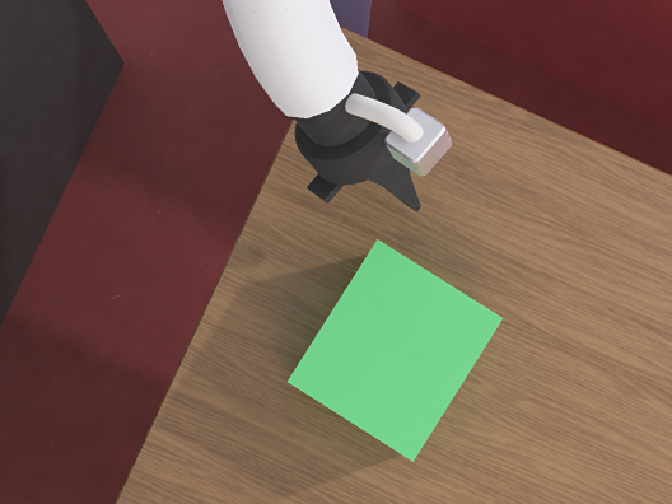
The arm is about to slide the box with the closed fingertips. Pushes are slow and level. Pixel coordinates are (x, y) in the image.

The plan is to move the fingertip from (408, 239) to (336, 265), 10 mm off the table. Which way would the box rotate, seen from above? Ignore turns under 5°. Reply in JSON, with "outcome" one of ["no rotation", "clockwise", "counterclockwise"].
{"outcome": "counterclockwise"}
